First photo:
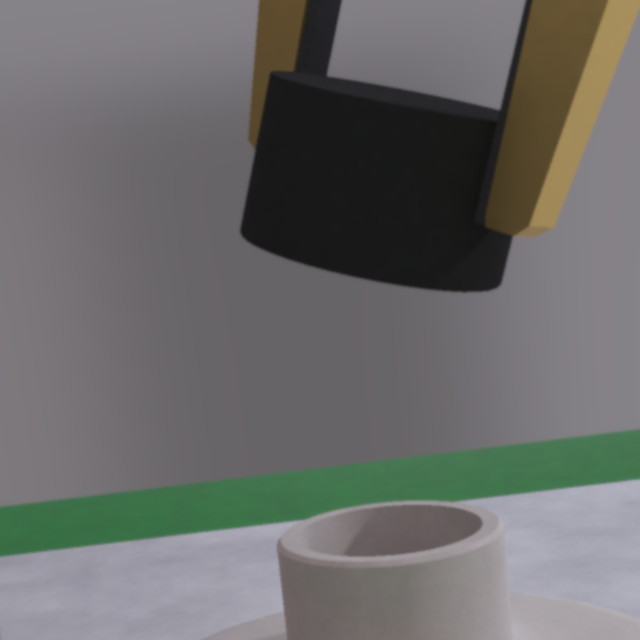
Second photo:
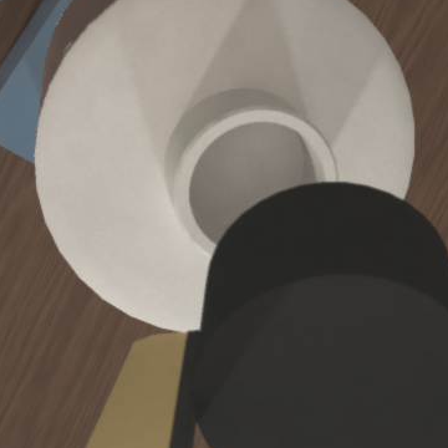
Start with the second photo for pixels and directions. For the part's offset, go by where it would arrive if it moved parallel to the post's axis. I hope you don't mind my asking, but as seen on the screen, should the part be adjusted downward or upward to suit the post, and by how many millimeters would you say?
Upward, 3.2 mm
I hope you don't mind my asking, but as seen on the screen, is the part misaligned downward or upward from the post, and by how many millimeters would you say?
Downward, 3.2 mm
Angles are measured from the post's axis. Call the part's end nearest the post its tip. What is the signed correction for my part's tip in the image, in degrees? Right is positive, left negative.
-13°
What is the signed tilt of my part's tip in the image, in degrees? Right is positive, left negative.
13°
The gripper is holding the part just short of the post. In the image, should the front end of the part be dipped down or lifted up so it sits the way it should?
down
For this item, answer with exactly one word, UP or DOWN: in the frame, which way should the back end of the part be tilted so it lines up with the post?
UP
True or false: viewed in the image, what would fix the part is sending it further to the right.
False
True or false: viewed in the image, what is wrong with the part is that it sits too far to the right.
True
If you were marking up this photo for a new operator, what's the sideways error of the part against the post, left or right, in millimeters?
Right, 2.5 mm
